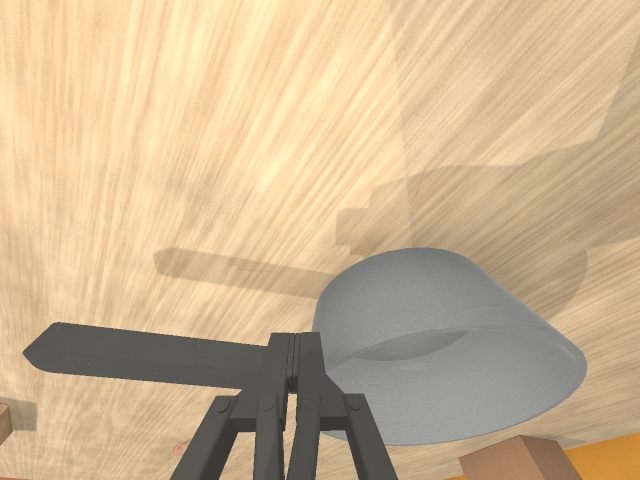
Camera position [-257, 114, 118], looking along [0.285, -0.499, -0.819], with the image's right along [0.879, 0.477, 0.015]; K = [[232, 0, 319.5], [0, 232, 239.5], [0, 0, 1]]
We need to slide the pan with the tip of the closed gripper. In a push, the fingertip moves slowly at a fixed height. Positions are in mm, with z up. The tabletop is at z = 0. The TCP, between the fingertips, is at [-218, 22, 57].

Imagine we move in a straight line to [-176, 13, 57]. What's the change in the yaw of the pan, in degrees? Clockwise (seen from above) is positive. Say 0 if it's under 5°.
0
